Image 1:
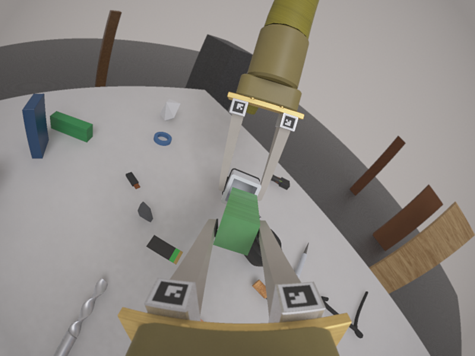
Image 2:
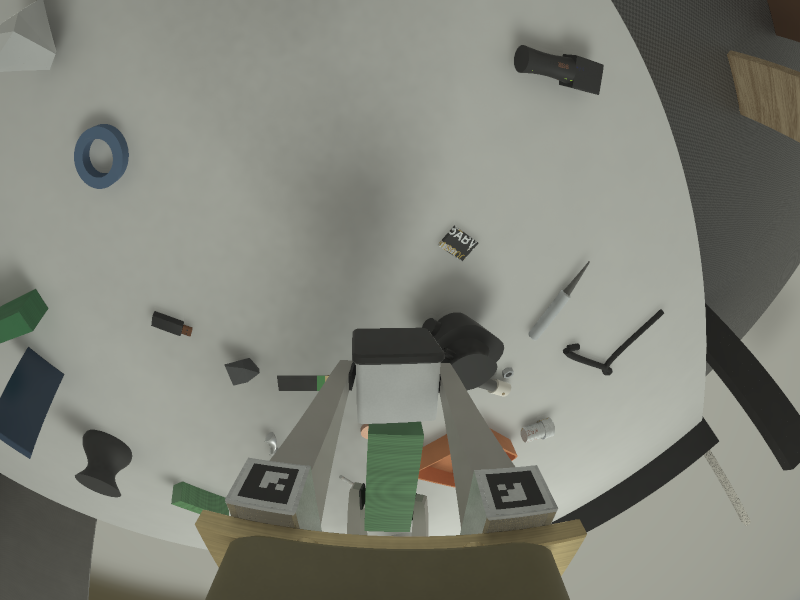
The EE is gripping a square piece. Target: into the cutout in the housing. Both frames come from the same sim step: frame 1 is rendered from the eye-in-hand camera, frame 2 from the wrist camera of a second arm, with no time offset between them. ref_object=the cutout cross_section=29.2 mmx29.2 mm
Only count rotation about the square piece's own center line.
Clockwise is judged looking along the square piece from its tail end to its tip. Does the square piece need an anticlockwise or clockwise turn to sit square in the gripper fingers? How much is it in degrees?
anticlockwise, 17°
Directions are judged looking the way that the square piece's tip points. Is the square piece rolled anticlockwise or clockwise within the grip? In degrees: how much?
clockwise, 17°
